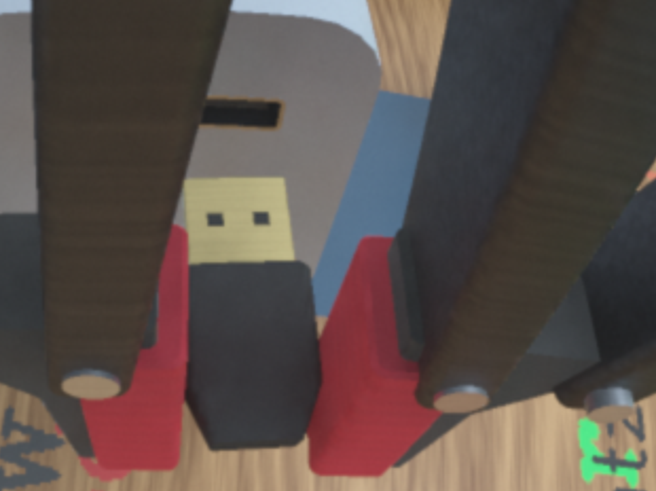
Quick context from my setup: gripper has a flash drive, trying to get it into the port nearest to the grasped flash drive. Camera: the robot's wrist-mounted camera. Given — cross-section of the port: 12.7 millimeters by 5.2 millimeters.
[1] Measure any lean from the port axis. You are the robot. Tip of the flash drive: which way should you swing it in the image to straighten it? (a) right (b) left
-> a
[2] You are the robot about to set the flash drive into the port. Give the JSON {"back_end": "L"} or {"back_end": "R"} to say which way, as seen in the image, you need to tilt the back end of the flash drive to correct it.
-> {"back_end": "L"}
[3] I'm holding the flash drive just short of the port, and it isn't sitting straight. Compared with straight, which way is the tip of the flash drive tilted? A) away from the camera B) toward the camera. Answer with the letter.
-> B
